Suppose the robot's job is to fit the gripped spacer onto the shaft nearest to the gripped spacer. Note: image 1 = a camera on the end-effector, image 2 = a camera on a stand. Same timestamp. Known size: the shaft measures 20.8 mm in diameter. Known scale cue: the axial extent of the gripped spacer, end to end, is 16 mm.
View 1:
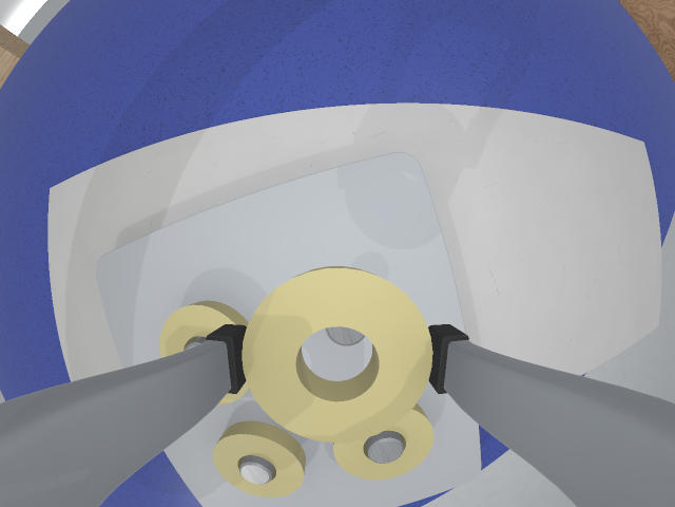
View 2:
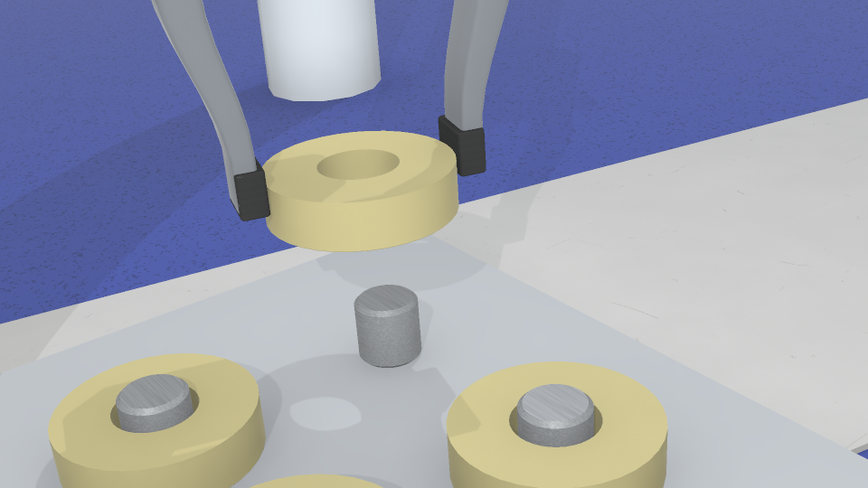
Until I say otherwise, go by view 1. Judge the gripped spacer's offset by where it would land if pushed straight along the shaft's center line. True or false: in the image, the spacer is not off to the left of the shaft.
False
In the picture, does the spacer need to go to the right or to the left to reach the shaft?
It needs to go to the right.
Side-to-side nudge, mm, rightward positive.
4.7 mm
